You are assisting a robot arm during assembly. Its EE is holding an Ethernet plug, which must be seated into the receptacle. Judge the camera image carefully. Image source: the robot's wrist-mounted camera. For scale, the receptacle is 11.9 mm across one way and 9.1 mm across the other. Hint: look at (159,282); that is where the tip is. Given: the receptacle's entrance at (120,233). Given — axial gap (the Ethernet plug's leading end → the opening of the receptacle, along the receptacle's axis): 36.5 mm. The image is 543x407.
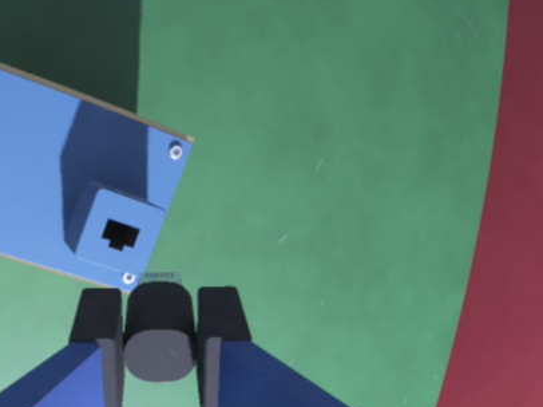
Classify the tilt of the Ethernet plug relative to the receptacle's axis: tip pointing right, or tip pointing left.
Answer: right
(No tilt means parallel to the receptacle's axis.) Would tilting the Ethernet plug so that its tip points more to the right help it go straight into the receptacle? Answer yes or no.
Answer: no
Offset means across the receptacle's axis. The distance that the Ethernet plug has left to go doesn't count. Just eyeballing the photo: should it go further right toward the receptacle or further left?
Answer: It should go further left.
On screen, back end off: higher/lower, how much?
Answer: Lower, 6°
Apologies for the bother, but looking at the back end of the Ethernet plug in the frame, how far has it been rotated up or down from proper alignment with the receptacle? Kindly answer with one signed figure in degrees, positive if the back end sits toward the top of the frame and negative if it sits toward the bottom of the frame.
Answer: -6°
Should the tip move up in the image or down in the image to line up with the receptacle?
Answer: up
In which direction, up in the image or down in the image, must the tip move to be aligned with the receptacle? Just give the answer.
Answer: up
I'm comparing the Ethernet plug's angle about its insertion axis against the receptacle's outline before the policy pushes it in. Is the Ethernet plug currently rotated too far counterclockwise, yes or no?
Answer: Yes.
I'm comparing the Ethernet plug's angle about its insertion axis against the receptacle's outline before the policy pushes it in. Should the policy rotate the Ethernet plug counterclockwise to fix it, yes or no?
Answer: No.
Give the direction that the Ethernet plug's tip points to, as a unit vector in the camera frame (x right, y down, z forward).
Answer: [-0.01, -0.37, 0.93]
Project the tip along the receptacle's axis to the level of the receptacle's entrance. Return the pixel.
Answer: (125,252)
